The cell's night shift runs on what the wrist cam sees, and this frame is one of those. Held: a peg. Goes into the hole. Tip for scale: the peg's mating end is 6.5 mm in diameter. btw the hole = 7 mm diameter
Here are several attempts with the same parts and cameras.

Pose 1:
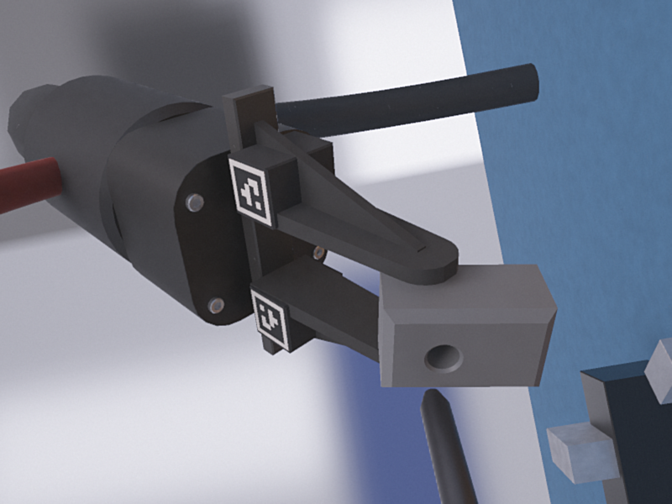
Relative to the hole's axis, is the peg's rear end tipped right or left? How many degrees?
right, 4°

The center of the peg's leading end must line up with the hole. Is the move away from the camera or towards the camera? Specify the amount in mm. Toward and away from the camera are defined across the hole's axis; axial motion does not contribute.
towards, 6.9 mm

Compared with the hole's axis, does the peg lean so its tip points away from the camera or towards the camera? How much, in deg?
towards, 1°

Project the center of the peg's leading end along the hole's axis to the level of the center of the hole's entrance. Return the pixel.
(430, 384)

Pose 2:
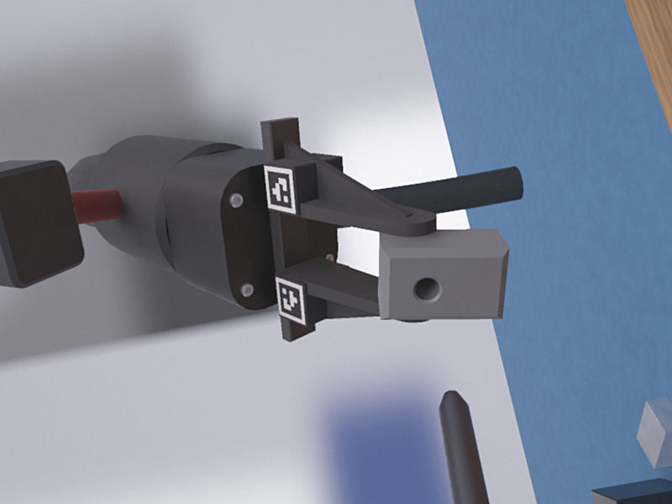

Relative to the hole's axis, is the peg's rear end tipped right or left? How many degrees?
left, 4°

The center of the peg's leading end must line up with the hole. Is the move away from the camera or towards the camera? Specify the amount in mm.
towards, 4.6 mm

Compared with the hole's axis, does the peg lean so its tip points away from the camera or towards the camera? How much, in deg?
towards, 10°

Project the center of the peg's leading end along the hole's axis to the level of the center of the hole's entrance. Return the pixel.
(426, 305)

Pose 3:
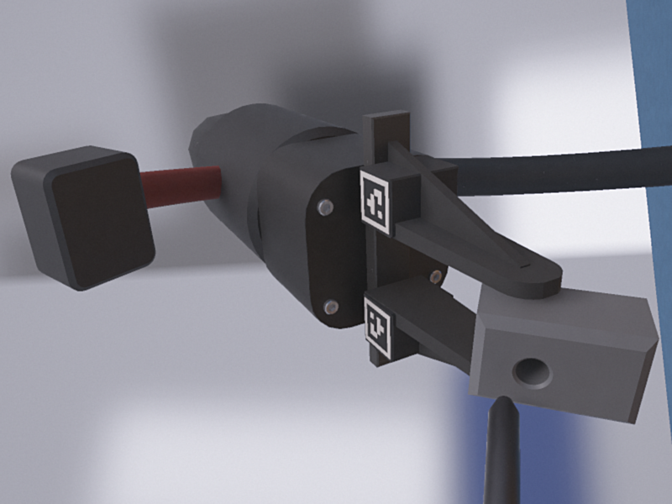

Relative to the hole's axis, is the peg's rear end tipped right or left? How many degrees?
right, 2°

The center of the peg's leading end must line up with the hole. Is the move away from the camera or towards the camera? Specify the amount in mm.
towards, 5.3 mm

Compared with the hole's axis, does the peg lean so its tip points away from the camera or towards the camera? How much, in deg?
towards, 4°

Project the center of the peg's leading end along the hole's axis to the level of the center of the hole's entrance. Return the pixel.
(505, 390)

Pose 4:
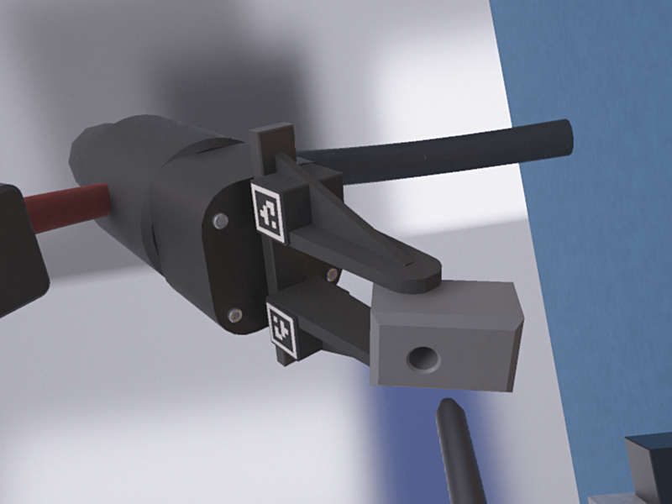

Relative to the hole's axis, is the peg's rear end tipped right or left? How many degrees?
right, 5°

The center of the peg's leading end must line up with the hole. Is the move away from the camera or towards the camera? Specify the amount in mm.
towards, 0.8 mm

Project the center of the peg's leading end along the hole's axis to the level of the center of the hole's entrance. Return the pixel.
(443, 362)

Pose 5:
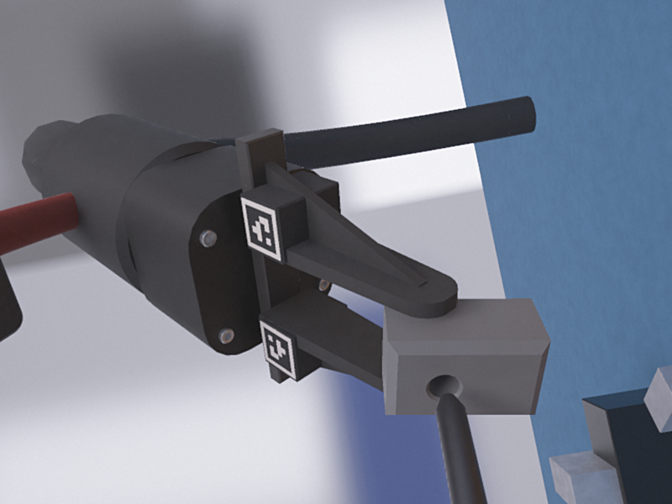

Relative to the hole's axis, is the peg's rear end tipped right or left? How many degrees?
0°

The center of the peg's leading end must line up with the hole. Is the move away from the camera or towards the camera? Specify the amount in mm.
away, 1.6 mm

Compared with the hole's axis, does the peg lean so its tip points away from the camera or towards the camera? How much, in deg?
0°

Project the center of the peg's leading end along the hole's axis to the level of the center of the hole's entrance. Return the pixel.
(444, 383)

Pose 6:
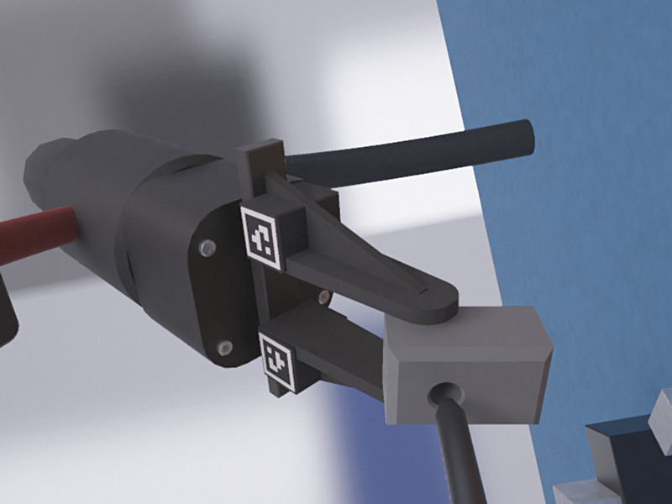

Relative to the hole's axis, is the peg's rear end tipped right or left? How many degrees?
0°

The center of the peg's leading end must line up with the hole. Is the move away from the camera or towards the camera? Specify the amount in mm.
0.0 mm

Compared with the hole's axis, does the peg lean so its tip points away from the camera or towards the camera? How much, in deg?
0°

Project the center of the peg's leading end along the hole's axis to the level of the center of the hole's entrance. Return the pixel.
(446, 396)
